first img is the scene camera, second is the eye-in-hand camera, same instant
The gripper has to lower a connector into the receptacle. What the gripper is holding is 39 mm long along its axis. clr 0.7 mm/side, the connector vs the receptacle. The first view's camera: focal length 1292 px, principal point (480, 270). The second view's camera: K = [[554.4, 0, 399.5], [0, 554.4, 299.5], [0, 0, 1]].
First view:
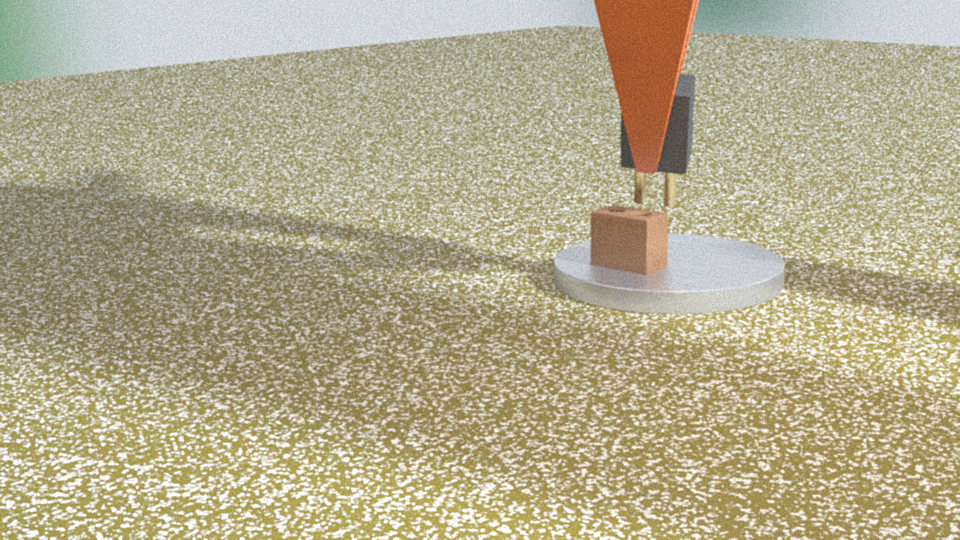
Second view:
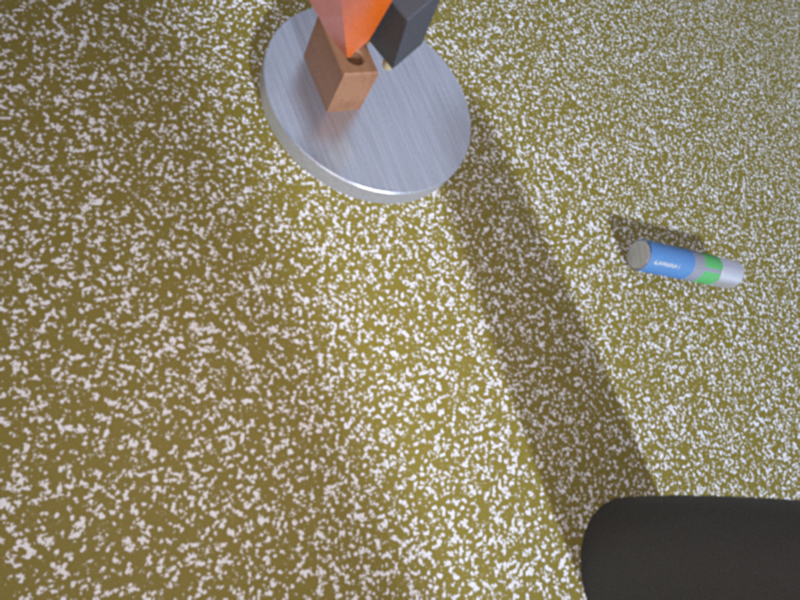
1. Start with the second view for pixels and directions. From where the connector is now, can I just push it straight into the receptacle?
No. Swing the connector's back end 7 degrees right and 28 degrees farther from the camera, pivoting on its tip. Roll it 24 degrees clockwise, as seen from its back end. Shift the connector 6.9 mm left. Then guide it straight in.

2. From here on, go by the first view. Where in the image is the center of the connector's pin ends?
(654, 202)

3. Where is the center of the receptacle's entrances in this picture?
(629, 211)

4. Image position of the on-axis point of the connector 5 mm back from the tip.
(654, 187)

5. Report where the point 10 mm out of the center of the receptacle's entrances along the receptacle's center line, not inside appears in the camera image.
(629, 175)

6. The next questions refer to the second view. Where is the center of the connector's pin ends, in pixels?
(377, 51)

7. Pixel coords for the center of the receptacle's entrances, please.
(349, 43)

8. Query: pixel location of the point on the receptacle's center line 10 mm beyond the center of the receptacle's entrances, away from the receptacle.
(363, 12)

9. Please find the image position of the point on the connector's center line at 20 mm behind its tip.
(385, 15)

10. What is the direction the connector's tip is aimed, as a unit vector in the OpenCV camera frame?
[-0.13, -0.05, 0.99]

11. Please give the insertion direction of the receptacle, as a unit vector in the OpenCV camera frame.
[-0.40, 0.33, 0.86]

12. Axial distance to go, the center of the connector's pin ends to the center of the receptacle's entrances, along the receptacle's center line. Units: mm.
2.4 mm

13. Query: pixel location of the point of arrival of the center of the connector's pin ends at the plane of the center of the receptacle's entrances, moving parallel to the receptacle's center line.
(373, 57)

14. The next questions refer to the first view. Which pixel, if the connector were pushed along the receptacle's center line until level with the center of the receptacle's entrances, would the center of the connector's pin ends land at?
(654, 210)
